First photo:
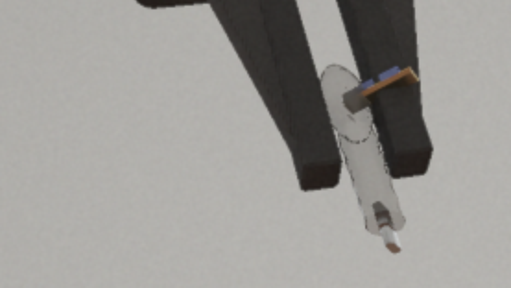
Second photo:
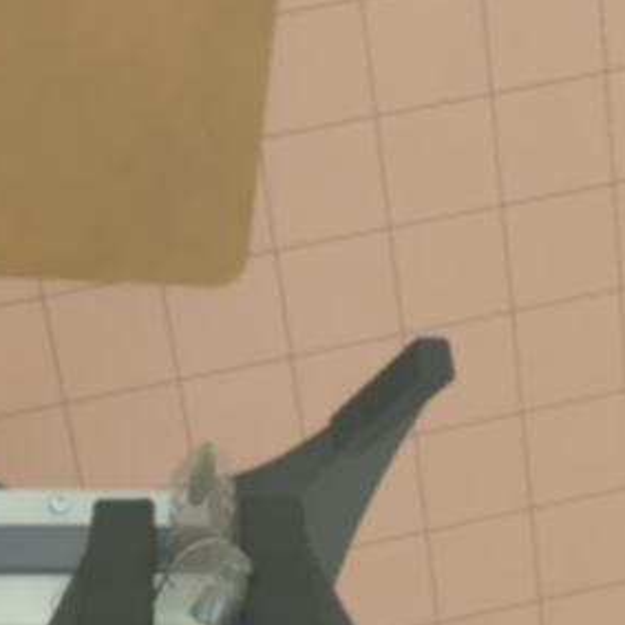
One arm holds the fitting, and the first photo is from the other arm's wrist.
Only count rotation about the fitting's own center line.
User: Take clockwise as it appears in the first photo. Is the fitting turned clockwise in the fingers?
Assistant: No

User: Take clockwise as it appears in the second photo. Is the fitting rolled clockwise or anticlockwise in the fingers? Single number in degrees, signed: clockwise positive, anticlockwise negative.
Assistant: 32

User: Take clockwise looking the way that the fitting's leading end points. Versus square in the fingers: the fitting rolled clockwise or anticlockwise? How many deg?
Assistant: Clockwise, 32 degrees

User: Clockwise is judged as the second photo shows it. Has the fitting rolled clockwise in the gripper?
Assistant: Yes
